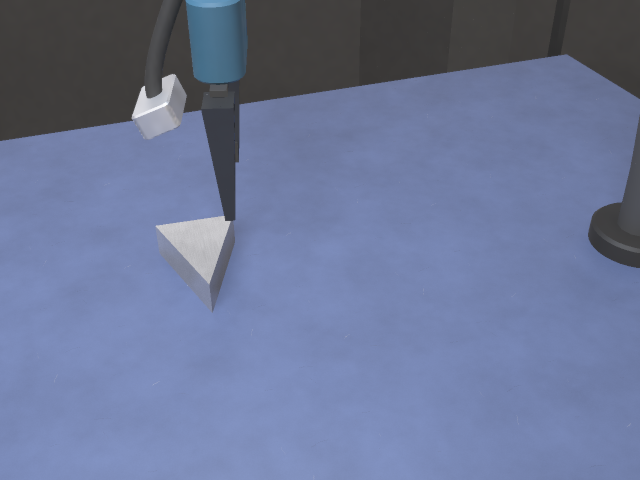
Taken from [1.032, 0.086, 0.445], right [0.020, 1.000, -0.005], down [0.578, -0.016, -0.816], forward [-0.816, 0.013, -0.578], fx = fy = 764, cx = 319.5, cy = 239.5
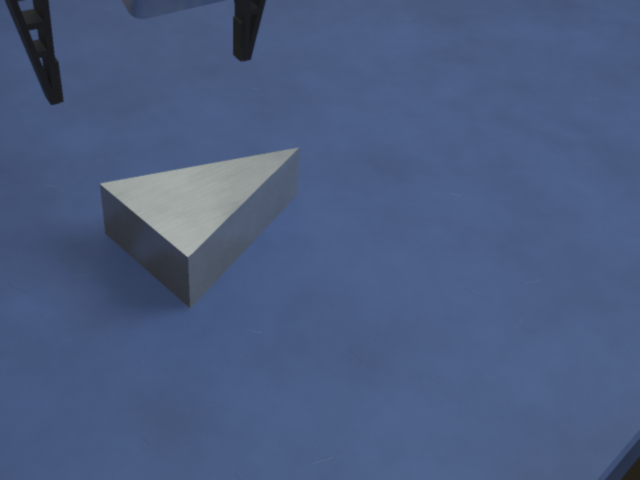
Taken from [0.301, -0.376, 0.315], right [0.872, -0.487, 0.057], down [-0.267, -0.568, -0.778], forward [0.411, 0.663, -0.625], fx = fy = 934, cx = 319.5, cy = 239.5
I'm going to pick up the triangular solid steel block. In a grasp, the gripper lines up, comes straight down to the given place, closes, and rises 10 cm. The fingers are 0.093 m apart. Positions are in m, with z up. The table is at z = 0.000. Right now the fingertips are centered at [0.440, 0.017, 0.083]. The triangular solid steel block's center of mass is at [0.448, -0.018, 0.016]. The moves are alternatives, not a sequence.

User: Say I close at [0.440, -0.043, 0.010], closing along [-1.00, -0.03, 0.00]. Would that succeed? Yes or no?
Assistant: No

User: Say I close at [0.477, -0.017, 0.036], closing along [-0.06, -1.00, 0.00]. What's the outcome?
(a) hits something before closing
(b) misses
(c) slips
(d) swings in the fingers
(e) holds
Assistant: b

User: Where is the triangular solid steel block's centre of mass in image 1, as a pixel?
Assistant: [200, 254]

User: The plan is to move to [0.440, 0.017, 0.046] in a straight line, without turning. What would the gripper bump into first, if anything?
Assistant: Nothing
